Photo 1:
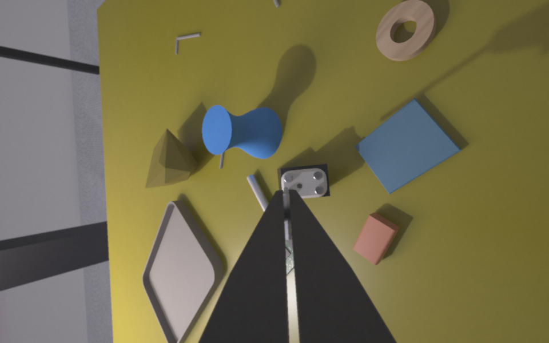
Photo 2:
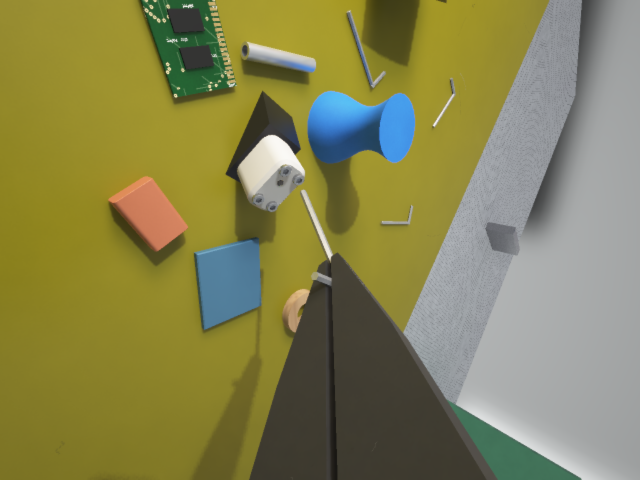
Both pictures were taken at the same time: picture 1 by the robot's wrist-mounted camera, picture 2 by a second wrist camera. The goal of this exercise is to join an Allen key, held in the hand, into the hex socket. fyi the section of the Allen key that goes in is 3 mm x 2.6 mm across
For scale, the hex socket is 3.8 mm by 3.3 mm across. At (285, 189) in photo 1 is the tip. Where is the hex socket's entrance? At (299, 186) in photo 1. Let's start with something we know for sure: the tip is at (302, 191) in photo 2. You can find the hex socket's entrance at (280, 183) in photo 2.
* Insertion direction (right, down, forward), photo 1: [0.15, -0.02, 0.99]
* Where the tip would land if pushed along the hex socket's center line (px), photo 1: (288, 187)
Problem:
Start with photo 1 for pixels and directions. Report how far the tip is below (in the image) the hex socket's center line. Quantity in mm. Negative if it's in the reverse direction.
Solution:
0.8
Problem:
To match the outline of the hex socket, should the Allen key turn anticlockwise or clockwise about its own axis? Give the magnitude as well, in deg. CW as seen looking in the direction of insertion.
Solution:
Hard to tell from this view: probably between 15.0° clockwise and 34.0° anticlockwise. I'd look again from closer, or from another side.
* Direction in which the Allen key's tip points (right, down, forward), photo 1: [0.04, 0.00, 1.00]
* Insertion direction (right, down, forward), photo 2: [-0.39, -0.69, 0.61]
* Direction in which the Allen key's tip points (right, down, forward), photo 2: [-0.31, -0.76, 0.57]
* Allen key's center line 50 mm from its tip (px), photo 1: (286, 197)
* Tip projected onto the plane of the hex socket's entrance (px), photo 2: (290, 172)
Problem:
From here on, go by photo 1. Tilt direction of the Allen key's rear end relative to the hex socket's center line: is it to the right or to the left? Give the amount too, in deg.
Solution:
Right, 6.3°
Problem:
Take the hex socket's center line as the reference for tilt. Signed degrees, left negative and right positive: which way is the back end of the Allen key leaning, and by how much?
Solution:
+6.3°
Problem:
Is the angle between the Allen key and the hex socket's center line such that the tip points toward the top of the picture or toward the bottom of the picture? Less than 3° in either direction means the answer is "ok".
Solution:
ok
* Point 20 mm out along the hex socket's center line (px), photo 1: (297, 188)
